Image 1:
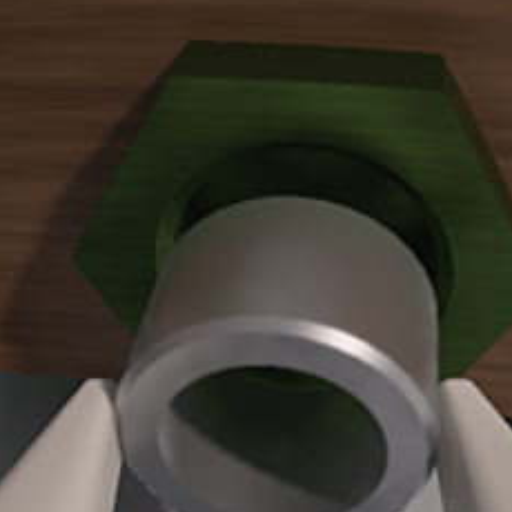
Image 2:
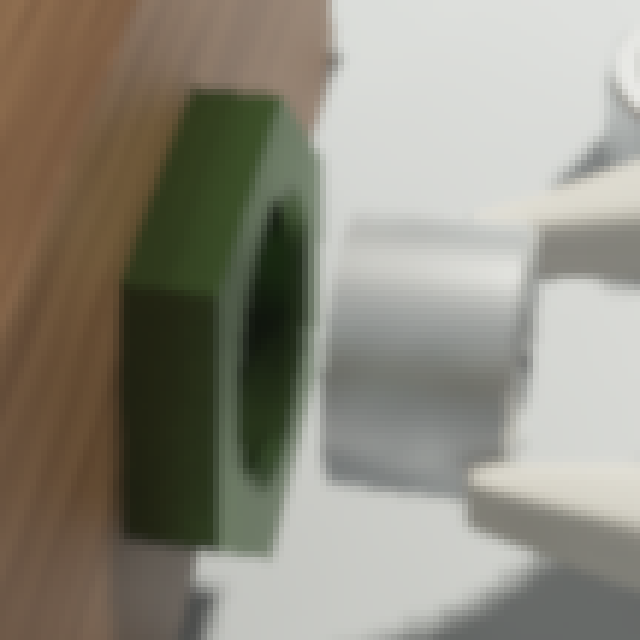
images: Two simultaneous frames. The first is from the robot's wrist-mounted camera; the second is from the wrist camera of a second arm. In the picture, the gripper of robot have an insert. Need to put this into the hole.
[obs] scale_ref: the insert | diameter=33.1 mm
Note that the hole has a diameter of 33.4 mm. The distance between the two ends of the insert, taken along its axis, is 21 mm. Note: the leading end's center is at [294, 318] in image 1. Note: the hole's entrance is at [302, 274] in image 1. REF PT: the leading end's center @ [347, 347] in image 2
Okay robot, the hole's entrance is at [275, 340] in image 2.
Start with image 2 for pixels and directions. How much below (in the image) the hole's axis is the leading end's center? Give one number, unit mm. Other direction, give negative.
0.0
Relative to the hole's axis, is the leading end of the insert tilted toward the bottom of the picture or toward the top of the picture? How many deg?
0°
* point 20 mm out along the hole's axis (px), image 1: [282, 384]
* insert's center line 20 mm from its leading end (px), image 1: [274, 441]
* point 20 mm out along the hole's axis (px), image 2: [441, 357]
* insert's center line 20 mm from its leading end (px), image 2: [515, 364]
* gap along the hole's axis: 8.7 mm
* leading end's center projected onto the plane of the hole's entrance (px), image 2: [275, 339]
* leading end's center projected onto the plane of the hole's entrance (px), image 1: [302, 274]
